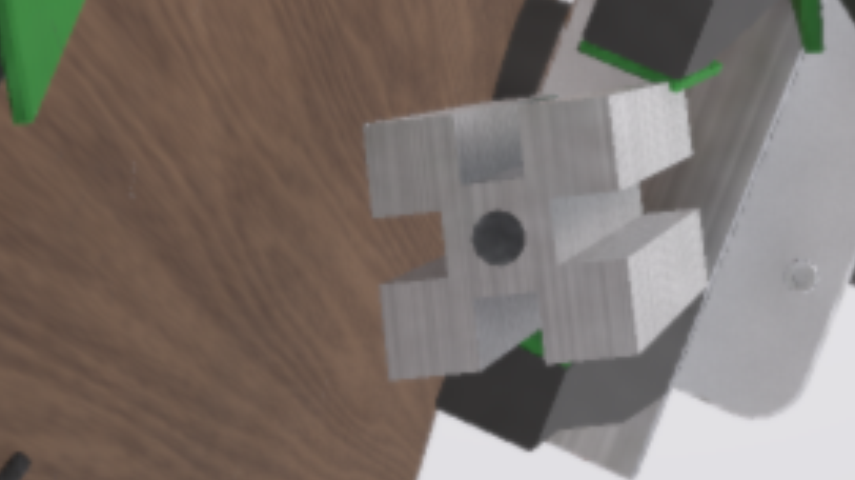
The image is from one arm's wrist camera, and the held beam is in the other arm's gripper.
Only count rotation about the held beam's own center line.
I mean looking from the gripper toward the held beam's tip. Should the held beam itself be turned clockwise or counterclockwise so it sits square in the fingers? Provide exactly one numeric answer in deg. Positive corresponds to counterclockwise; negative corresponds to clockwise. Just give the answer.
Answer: +29

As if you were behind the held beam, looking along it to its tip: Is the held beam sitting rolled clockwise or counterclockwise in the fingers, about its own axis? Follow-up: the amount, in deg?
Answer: Clockwise, 29°

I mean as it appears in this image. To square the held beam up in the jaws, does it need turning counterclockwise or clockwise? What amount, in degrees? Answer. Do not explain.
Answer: Clockwise, 29°

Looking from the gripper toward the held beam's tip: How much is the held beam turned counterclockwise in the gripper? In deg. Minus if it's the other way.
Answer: -29
